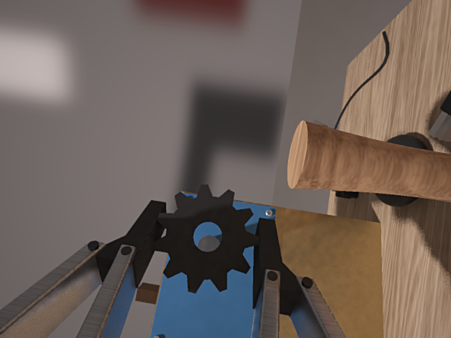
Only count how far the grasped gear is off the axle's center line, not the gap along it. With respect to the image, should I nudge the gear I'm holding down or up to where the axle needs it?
down
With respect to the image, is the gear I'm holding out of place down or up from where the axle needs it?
up
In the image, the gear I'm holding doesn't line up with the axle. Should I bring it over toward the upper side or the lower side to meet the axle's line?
lower
